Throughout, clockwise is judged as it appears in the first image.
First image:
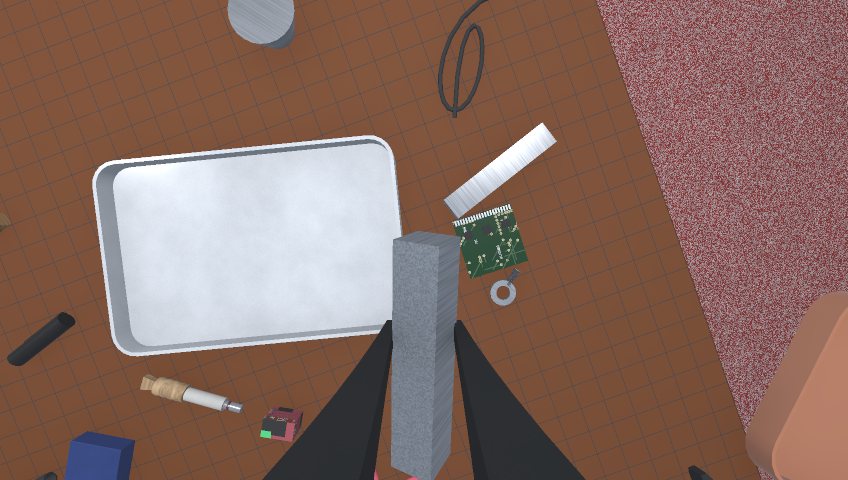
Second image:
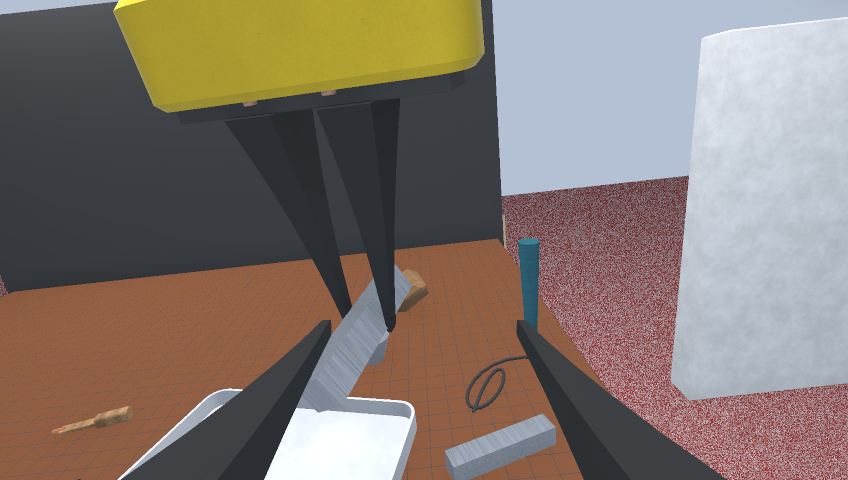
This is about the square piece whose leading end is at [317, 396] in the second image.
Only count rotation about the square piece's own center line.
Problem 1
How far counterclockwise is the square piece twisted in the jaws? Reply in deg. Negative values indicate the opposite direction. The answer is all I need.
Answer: -28

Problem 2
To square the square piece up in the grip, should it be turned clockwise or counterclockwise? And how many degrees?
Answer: 28° counterclockwise
